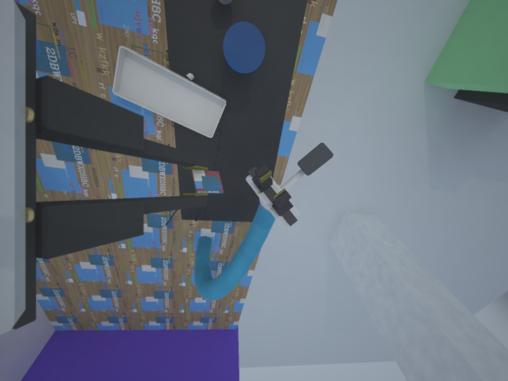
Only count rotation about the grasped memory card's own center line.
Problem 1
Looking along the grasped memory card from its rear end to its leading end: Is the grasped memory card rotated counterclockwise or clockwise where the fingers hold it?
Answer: counterclockwise
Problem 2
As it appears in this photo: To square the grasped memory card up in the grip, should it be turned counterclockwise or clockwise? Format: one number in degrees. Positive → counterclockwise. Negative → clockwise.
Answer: -21
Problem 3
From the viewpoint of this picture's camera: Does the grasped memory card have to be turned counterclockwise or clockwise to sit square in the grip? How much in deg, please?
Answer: clockwise, 21°
